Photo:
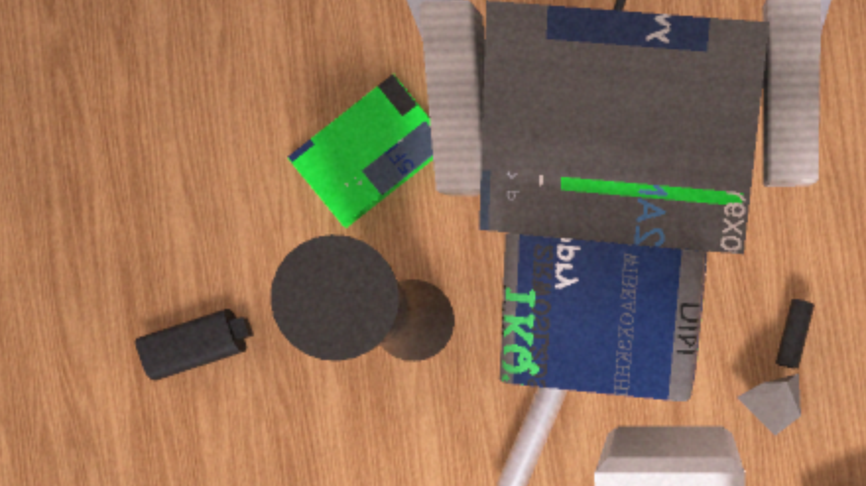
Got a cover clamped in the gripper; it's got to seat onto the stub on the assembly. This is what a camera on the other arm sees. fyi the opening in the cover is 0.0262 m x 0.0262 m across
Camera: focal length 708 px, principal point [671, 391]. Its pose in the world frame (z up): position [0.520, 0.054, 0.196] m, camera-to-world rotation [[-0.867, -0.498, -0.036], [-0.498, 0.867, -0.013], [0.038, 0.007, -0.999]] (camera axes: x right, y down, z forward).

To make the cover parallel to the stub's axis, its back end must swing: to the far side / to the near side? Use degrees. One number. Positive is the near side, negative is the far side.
-1

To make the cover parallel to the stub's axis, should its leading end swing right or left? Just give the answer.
Right

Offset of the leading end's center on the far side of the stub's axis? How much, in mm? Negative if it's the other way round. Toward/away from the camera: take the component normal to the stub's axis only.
4

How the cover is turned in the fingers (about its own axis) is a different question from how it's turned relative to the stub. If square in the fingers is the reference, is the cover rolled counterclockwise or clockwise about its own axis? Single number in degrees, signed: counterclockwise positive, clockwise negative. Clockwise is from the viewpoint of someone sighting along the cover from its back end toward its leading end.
-4

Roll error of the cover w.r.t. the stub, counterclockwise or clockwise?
Clockwise

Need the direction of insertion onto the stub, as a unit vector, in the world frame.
[-0.49, 0.85, -0.20]

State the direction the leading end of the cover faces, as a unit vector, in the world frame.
[-0.41, 0.89, -0.21]

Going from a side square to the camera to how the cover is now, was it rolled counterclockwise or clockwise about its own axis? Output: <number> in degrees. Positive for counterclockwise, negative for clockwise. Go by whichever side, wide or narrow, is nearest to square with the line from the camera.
-8

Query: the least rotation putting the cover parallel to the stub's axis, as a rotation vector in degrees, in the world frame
[0, 1, 5]
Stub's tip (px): [670, 440]
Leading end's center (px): [607, 375]
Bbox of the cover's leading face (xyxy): [495, 353, 696, 403]
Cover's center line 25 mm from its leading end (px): [617, 234]
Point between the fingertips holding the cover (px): [628, 189]
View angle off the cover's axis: 79 deg
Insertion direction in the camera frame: [0.00, 0.98, 0.20]

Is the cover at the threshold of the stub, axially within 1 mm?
No
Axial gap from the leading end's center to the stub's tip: 11 mm
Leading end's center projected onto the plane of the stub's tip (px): [608, 435]
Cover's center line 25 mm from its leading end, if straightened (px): [604, 234]
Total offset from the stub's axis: 12 mm
